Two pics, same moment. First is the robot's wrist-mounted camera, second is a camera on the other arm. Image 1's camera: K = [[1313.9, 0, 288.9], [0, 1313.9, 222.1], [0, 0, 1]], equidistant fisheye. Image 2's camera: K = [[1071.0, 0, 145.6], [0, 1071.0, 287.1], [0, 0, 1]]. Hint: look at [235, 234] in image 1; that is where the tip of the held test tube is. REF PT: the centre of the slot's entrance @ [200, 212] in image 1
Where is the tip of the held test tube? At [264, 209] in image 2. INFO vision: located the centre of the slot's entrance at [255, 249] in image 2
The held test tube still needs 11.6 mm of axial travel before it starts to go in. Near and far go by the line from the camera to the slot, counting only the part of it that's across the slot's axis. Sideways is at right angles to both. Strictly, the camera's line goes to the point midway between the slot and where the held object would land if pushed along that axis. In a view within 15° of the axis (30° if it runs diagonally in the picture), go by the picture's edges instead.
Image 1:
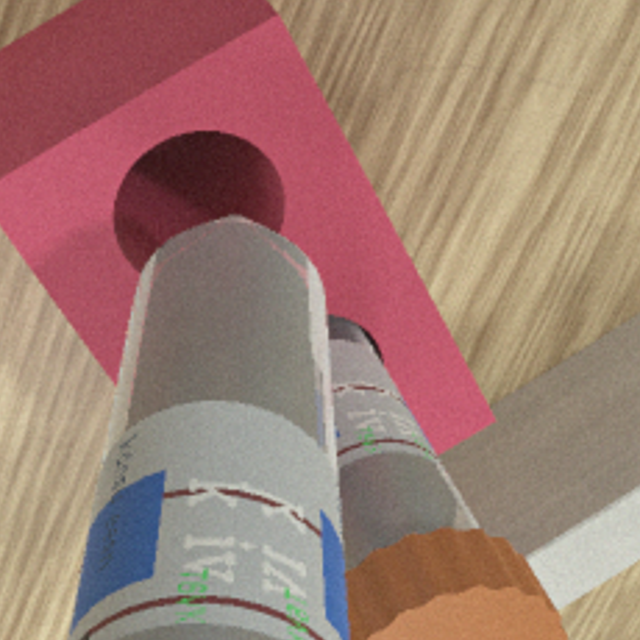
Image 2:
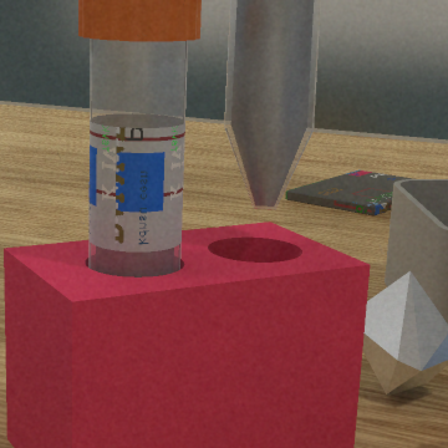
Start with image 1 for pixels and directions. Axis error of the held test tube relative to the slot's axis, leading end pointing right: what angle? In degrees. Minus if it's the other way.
12

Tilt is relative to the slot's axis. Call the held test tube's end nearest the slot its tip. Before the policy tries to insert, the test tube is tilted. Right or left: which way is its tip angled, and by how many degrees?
Right, 12 degrees

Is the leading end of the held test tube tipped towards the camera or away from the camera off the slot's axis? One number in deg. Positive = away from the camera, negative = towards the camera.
6

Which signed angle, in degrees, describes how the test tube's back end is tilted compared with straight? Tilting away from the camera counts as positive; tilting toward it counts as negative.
-6°

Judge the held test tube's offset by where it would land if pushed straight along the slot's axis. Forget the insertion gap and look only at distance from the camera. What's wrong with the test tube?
Too close to the camera.

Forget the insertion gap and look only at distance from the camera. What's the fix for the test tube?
Move it away from the camera.

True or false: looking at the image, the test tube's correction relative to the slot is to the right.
False
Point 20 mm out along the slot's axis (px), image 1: [228, 276]
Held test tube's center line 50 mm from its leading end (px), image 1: [221, 446]
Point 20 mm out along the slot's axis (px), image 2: [259, 175]
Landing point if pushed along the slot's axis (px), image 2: [262, 252]
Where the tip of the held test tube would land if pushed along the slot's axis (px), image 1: [218, 199]
